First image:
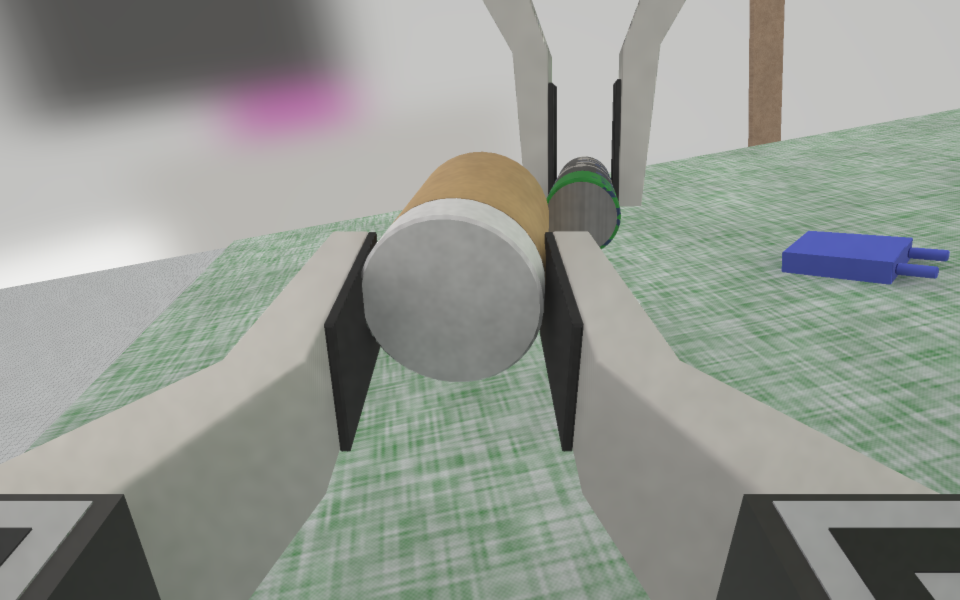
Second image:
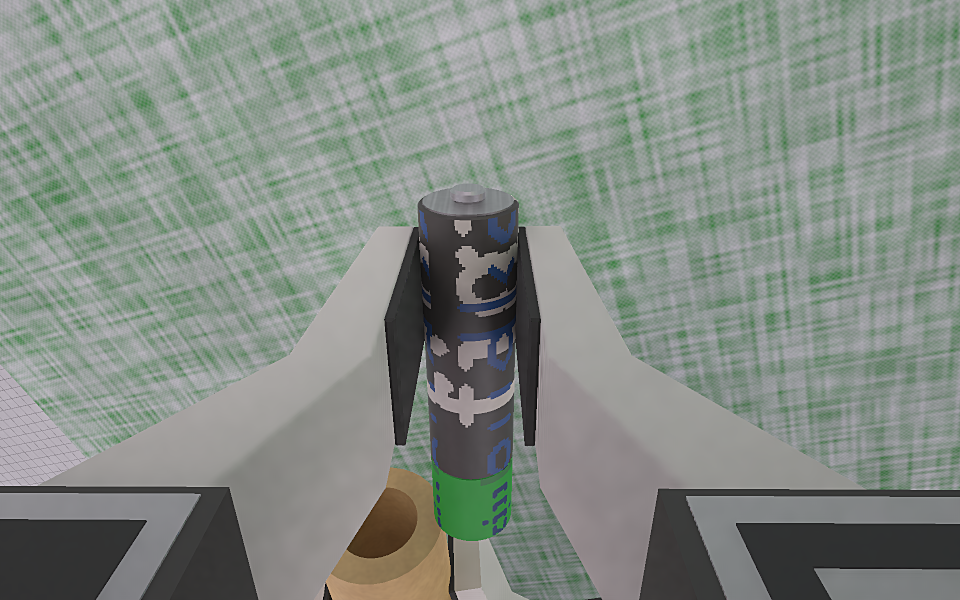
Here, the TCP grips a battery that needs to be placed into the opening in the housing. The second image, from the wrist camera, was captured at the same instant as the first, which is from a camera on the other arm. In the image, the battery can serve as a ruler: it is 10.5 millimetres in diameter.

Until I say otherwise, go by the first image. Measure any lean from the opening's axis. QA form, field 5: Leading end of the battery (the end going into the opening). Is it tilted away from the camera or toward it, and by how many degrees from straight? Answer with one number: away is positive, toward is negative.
-9°

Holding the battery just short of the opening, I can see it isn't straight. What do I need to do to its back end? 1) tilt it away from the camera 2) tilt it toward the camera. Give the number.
2

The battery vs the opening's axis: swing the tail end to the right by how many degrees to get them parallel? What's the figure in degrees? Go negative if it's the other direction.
-4

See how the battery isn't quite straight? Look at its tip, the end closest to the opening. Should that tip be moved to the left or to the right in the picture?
Right

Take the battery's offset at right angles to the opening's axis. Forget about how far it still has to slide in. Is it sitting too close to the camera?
Yes

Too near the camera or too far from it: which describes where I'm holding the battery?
Too near the camera.
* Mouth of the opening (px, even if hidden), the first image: (482, 218)
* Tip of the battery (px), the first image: (580, 217)
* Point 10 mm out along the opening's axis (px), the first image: (490, 197)
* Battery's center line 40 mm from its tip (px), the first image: (583, 184)
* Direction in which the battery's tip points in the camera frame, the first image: [-0.18, 0.29, -0.94]
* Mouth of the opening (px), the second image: (377, 520)
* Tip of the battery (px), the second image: (472, 511)
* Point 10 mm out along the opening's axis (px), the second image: (366, 474)
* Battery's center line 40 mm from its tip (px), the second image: (468, 236)
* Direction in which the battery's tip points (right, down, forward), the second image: [0.01, 0.89, 0.45]
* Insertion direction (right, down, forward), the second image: [0.05, 0.81, 0.58]
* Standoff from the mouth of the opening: 0.9 mm
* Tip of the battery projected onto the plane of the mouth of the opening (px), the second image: (473, 515)
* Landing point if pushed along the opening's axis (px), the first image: (580, 219)
